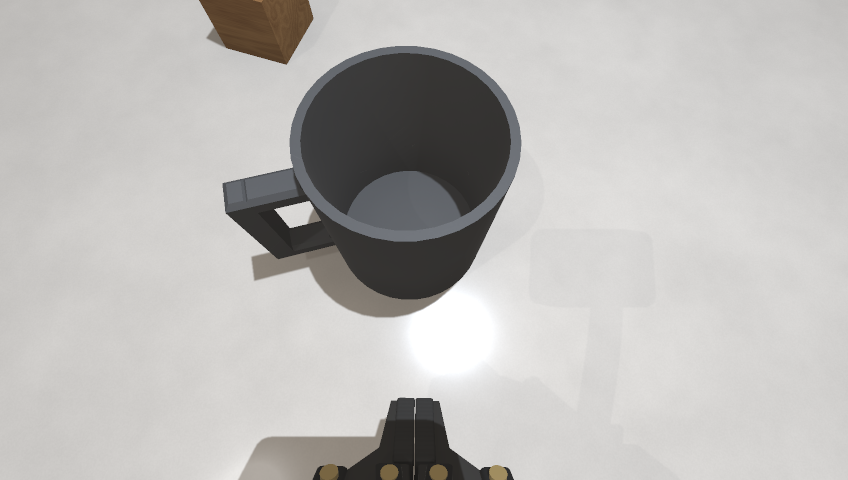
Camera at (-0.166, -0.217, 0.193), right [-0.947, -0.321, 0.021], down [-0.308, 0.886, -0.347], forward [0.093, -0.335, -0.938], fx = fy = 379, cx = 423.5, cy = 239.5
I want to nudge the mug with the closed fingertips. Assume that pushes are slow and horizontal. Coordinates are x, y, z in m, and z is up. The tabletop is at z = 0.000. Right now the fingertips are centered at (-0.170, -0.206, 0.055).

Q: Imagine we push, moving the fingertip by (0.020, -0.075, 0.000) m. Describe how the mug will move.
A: It slides, and turns counterclockwise by about 15° (seen from above).
